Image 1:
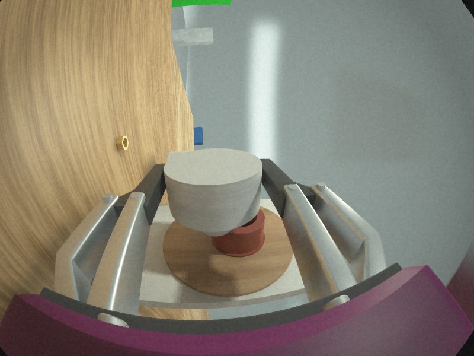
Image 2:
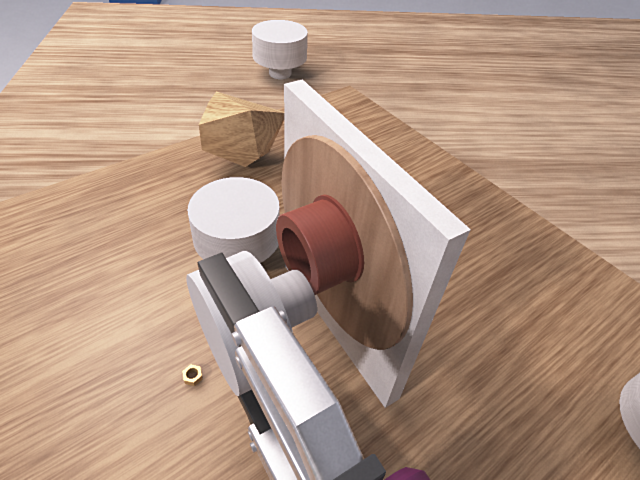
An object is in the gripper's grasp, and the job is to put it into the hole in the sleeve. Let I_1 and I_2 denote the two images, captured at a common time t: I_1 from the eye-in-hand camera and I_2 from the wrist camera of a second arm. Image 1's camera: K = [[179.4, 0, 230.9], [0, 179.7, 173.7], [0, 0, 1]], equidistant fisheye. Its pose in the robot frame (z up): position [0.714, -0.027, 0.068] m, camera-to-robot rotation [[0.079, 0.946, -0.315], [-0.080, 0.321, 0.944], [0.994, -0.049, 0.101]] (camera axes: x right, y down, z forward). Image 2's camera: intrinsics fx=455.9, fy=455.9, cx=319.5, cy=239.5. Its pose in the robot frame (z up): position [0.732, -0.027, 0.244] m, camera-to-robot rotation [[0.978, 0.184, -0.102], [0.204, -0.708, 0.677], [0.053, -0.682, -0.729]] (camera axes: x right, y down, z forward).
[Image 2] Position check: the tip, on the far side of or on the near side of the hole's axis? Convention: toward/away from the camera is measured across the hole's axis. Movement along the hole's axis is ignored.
Far side

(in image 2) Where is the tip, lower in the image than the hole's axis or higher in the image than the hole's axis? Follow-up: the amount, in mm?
Lower, 17.4 mm

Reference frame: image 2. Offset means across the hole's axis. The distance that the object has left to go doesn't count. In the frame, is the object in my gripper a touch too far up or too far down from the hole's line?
down

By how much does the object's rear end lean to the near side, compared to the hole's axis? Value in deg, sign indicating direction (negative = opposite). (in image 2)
0

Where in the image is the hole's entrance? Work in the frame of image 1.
[238, 215]

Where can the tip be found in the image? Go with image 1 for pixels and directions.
[216, 224]

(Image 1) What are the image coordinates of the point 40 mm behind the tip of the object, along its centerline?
[213, 172]

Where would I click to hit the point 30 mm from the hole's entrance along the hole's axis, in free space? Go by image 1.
[239, 179]

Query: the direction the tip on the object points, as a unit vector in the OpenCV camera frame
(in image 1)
[0.00, 0.91, 0.42]

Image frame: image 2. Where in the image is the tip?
[304, 292]

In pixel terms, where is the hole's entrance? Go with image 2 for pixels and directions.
[295, 255]

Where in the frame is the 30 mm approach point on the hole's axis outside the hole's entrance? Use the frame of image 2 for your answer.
[235, 280]

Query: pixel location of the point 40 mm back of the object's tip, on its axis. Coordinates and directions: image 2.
[226, 328]

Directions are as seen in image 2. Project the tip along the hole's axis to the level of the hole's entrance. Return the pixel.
[304, 292]

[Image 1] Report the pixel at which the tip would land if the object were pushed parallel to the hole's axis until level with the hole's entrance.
[216, 225]

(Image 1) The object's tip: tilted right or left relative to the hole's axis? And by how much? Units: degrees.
0°
